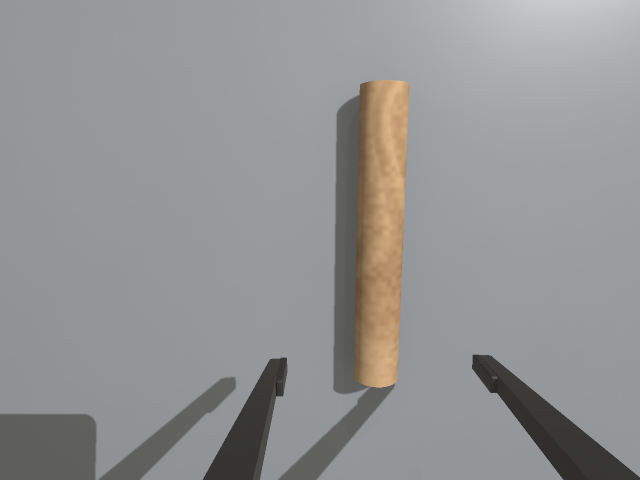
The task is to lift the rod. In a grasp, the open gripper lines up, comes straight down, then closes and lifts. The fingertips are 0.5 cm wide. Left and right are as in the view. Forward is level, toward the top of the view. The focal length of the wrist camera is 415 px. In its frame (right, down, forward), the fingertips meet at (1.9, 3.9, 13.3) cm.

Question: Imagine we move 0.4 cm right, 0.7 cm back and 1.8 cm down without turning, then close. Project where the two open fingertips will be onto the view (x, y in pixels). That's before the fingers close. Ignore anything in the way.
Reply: (301, 359) and (463, 356)

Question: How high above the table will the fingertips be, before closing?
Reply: 1.6 cm

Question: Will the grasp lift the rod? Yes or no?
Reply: No
